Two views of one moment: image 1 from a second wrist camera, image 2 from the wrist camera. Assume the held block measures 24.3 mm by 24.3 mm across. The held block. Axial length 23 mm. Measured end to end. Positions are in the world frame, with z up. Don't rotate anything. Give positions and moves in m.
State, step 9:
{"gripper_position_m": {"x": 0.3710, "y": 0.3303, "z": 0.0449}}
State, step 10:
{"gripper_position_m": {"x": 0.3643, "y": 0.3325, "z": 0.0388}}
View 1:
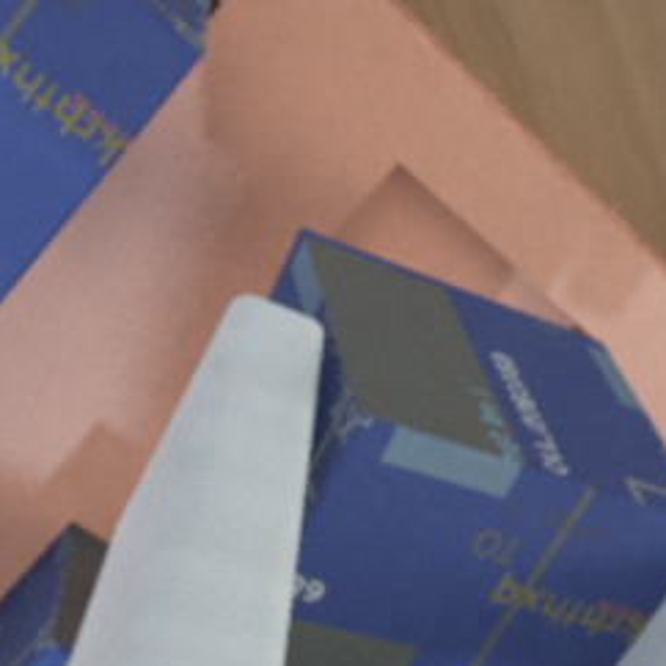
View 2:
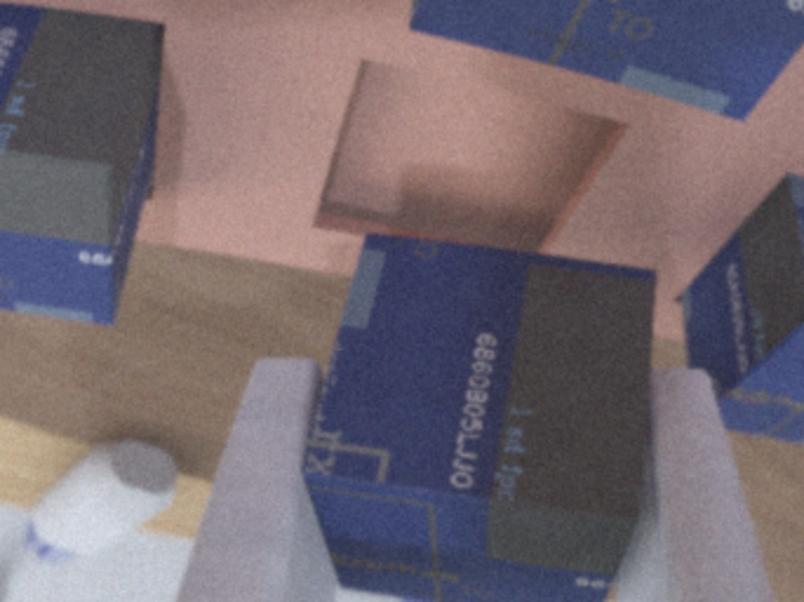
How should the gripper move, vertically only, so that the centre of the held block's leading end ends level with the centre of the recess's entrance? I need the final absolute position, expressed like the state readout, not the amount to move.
{"x": 0.3643, "y": 0.3325, "z": 0.0218}
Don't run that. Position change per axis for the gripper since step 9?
{"x": -0.0067, "y": 0.0022, "z": -0.0061}
